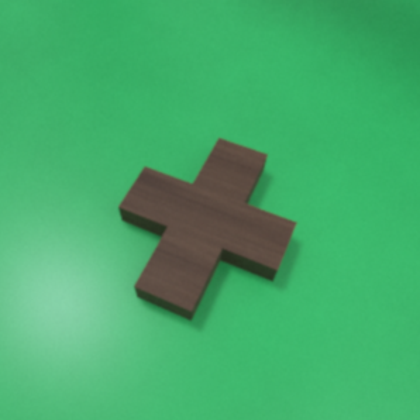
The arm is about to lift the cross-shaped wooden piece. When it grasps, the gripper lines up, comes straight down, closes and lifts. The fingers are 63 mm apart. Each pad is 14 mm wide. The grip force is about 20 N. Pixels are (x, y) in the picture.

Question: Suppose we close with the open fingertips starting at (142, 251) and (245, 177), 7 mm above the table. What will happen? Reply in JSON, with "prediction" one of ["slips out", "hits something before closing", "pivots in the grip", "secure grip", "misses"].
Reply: {"prediction": "hits something before closing"}
